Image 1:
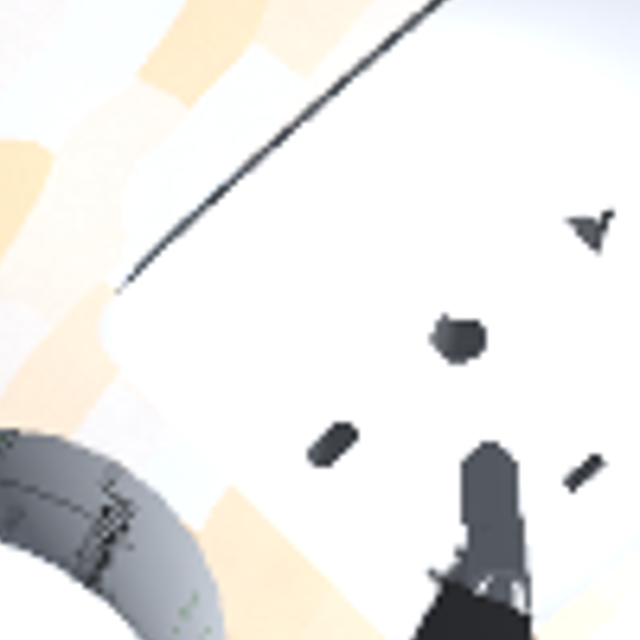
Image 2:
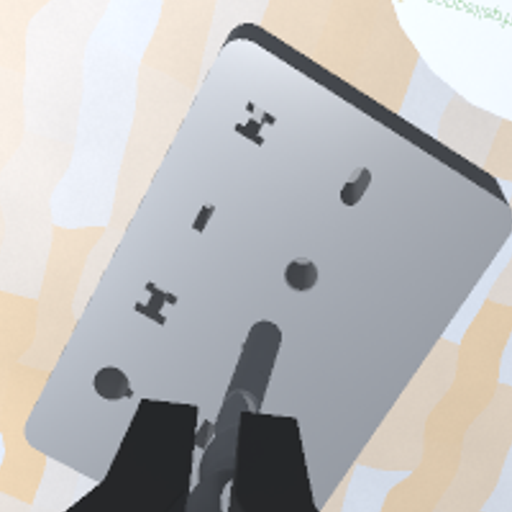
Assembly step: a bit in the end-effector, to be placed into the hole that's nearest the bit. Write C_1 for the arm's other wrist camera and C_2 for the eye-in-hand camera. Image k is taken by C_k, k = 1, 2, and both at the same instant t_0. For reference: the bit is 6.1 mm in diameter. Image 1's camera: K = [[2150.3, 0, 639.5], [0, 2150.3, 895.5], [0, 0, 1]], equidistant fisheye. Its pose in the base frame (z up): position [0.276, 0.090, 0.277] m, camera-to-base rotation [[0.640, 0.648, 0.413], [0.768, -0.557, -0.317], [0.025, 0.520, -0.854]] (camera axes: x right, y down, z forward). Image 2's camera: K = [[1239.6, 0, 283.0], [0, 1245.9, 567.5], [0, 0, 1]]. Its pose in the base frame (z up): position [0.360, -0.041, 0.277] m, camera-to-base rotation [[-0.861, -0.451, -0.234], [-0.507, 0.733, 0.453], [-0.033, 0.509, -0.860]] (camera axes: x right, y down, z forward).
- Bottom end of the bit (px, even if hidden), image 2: (265, 335)
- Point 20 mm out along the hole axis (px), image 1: (449, 387)
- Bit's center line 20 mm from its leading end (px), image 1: (494, 541)
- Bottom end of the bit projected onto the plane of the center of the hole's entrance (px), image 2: (273, 270)
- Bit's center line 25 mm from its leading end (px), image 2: (247, 387)
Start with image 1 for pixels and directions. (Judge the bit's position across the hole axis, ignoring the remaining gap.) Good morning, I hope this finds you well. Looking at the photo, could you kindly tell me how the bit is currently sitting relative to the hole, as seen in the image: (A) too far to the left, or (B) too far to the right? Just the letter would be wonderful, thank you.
B
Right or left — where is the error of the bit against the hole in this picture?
Right
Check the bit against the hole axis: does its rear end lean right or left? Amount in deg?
Right, 4°
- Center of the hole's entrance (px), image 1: (459, 337)
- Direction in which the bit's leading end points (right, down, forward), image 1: [-0.09, -0.54, 0.84]
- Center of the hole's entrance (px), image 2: (301, 275)
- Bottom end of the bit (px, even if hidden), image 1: (488, 466)
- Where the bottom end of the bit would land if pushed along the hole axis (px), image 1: (501, 359)
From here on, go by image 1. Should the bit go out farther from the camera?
No
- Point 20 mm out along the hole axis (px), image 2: (299, 307)
